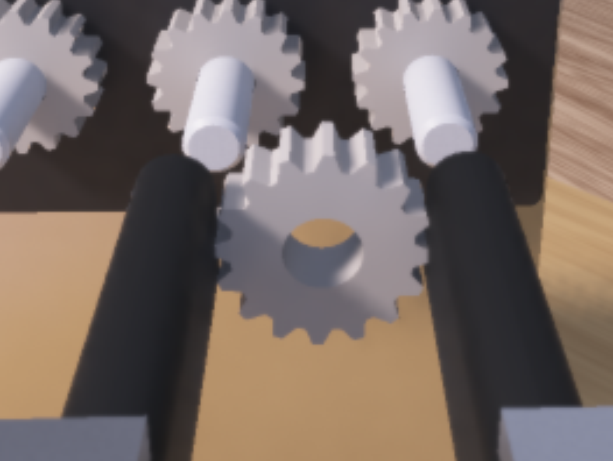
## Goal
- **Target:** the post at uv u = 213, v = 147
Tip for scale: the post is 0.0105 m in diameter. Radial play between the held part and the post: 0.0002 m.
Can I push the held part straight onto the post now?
Not yet. Shift the held part 17.4 mm left and 4.2 mm farther from the camera. Then guide it straight on.

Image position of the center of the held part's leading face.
(322, 214)

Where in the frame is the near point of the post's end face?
(215, 125)

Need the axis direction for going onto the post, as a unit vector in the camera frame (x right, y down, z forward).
[-0.04, -0.35, 0.94]

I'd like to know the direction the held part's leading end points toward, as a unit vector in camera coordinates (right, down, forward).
[-0.04, -0.33, 0.94]

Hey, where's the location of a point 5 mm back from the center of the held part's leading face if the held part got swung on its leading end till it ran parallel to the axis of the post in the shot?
(322, 235)

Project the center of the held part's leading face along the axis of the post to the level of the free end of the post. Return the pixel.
(321, 133)
